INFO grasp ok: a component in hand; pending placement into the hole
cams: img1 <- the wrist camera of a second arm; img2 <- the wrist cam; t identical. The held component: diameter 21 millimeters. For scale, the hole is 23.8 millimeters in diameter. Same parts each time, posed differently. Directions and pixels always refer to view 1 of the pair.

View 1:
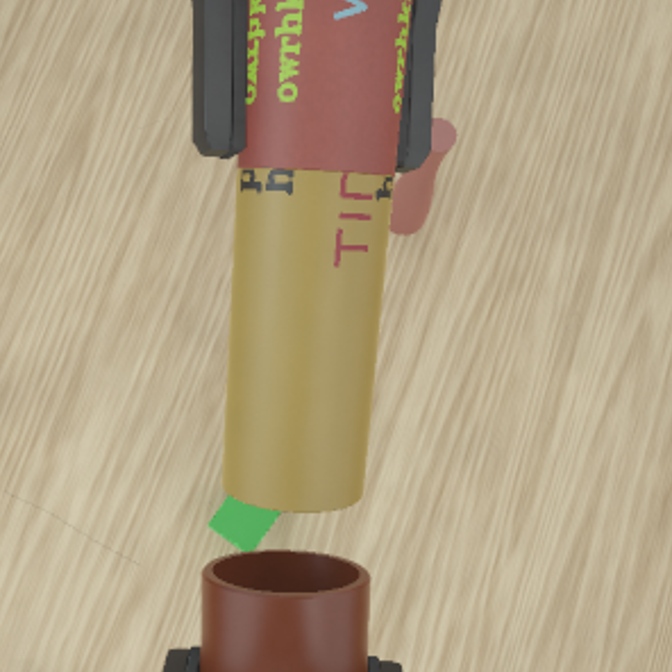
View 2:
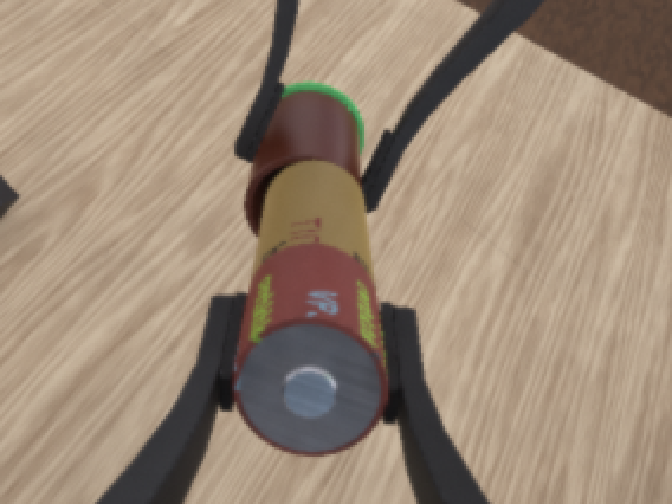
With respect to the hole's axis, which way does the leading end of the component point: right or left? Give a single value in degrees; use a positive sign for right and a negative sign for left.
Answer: -3
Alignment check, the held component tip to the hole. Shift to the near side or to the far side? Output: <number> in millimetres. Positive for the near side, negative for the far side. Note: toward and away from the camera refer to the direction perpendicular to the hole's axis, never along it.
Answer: -9.3
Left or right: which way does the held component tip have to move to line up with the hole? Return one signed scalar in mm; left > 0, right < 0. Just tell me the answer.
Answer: 0.6
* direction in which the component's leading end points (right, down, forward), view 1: [-0.05, 0.96, 0.28]

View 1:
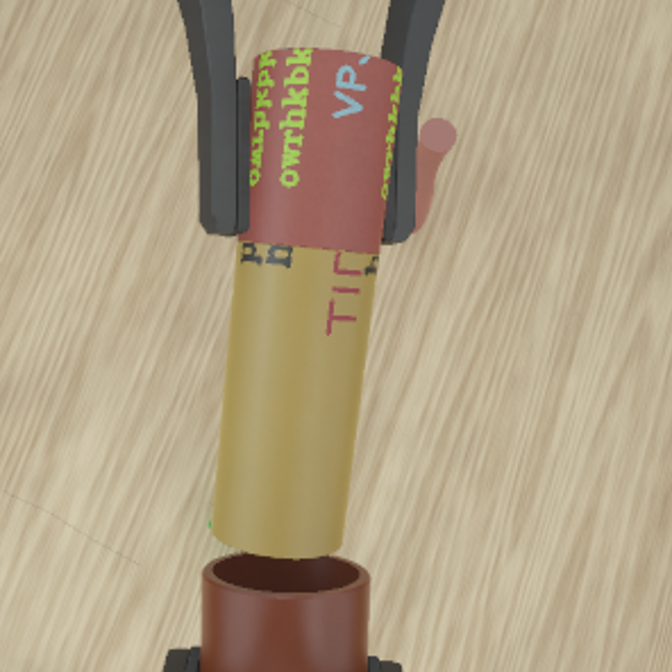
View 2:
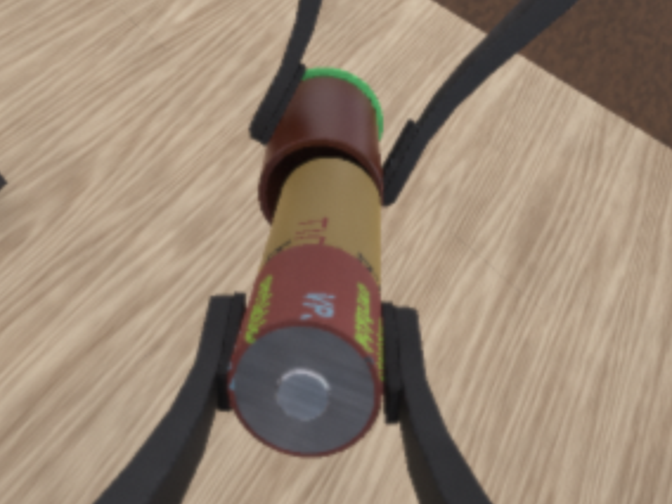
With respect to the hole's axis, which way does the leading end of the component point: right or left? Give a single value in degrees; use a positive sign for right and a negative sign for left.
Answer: -5
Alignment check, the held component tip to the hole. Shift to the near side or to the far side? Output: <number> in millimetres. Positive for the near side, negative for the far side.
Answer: -1.8
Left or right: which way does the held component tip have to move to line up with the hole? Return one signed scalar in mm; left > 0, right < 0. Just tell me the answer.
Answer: -1.6
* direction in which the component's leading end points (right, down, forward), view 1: [-0.10, 0.97, 0.22]
